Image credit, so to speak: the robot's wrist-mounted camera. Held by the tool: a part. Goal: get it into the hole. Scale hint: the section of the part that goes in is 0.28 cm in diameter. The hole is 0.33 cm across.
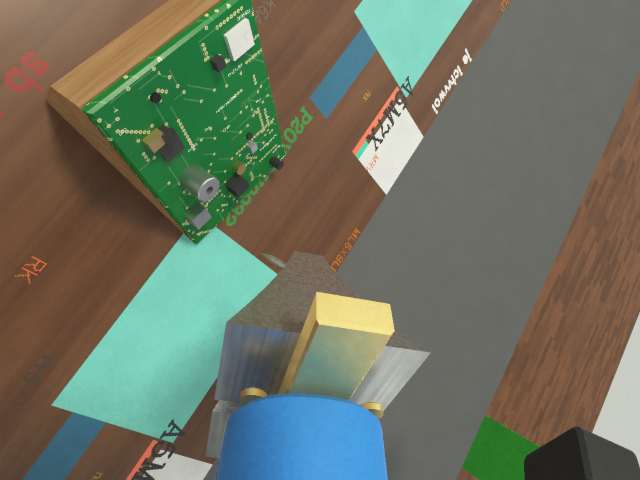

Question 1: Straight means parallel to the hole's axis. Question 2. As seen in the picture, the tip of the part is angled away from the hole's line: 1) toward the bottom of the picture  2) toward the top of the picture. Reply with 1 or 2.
1
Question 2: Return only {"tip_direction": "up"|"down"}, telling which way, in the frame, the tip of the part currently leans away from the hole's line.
{"tip_direction": "down"}
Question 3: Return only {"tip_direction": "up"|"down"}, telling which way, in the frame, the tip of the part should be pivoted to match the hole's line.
{"tip_direction": "up"}
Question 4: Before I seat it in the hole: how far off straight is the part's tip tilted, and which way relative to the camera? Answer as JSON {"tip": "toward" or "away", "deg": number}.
{"tip": "away", "deg": 6}
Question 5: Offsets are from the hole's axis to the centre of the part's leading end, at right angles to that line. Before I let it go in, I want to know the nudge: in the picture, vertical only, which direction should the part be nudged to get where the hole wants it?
Up
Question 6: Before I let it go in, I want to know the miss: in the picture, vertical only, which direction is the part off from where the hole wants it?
Down
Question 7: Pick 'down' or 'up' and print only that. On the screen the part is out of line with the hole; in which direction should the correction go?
up
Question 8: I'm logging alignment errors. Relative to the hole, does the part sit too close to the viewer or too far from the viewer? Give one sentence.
It sits too close to the viewer.
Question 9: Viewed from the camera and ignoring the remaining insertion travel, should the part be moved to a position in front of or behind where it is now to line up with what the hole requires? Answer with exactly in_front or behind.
behind
